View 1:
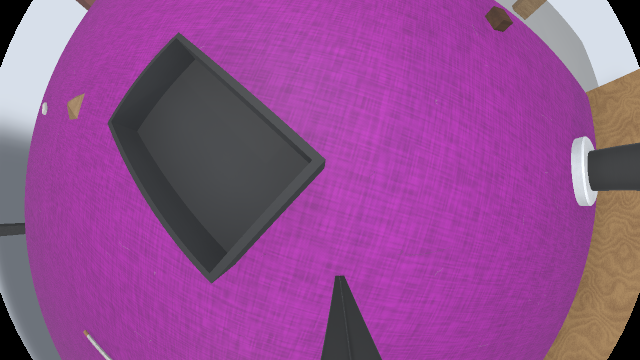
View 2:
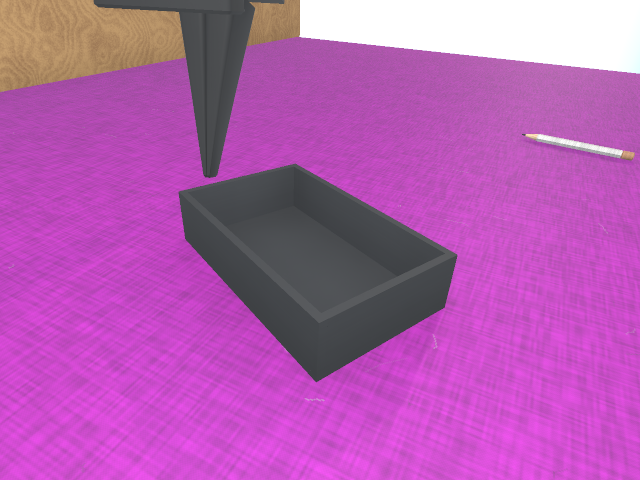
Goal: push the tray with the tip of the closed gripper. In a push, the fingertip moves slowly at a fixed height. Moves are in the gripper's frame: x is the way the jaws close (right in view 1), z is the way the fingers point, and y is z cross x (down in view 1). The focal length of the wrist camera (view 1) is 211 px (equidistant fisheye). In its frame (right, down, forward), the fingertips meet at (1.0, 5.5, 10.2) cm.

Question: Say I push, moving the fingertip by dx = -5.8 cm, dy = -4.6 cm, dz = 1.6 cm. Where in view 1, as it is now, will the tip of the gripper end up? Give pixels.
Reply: (230, 191)

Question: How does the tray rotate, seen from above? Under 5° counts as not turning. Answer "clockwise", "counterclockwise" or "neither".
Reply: neither

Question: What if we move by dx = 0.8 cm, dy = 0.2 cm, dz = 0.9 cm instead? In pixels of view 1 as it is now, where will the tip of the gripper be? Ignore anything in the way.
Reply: (352, 275)
